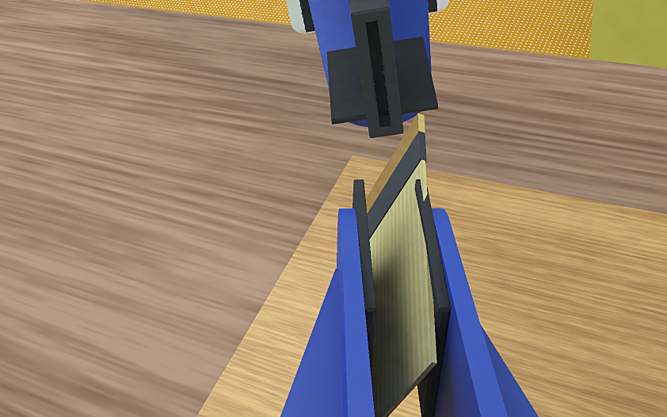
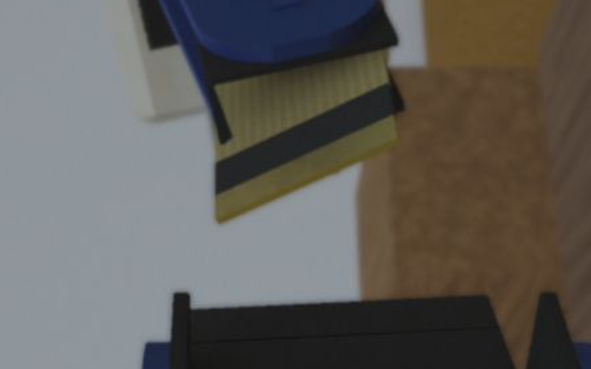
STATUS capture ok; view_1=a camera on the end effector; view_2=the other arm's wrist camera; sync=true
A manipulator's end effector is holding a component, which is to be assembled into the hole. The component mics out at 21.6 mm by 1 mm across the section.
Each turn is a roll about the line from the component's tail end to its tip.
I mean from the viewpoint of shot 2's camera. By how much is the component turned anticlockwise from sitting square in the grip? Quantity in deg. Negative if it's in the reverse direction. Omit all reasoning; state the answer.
+20
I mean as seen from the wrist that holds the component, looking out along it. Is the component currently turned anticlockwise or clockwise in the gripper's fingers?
clockwise
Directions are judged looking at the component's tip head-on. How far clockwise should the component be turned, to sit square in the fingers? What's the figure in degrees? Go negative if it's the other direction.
+20
